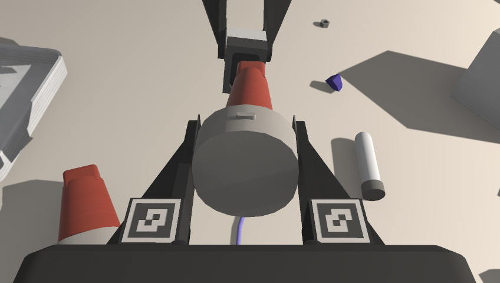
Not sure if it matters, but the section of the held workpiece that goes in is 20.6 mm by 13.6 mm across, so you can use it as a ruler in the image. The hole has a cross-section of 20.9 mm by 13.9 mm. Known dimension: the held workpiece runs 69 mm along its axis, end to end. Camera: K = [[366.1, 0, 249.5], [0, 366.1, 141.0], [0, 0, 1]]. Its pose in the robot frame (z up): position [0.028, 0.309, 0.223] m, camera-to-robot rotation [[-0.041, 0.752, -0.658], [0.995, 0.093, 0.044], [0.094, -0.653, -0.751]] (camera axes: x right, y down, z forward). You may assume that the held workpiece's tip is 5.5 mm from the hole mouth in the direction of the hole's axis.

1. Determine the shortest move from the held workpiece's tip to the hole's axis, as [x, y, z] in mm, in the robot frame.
[0.1, -3.5, 0.4]
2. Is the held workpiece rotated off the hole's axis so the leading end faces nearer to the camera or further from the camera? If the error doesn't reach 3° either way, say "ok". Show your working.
Leading end at (251, 78)
50 mm back along its center line: (247, 143)
If it were straight, that would be at (253, 140)
The difference has a component of 2.9 px further from the camera
At about 1.94 px/mm, that's 2.9 / 1.94 = 1.5 mm
Its back end leans asin(1.5 / 50) = 2° that way, so its leading end points nearer to the camera
Answer: ok
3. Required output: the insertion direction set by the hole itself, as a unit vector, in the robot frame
[-0.98, -0.04, -0.17]
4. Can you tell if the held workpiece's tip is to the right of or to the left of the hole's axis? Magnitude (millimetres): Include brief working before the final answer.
Leading end at (251, 78), hole at (244, 72)
Gap along the axis ≈ 5.5 mm
Pushed straight in, it lands at (250, 73)
Its miss has a component of 6.6 px to the right
Scale that way ≈ 1.94 px/mm
Offset = 6.6 / 1.94 = 3.4 mm
Answer: 3.4 mm right
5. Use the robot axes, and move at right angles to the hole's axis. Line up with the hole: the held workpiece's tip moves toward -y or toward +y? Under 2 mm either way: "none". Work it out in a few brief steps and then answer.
Move to the right ≈ -3.4 mm, along [-0.06, 0.99, 0.11]
Move further from the camera ≈ -0.8 mm, along [0.17, 0.12, -0.98]
y: -3.4 × 0.99 + -0.8 × 0.12 = -3.5 mm
Answer: -y
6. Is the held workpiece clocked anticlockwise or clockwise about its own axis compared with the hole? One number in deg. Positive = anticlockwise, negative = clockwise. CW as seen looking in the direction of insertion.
7
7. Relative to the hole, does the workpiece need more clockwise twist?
Yes.
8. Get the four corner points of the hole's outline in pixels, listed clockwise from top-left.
(232, 52), (260, 55), (254, 91), (229, 88)
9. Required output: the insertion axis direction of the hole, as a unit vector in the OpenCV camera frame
[-0.02, -0.63, 0.78]
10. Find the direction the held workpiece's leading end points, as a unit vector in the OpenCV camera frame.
[0.03, -0.65, 0.76]
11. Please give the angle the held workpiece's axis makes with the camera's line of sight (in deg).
31
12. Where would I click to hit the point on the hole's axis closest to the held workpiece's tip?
(244, 77)
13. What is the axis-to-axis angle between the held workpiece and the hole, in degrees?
3
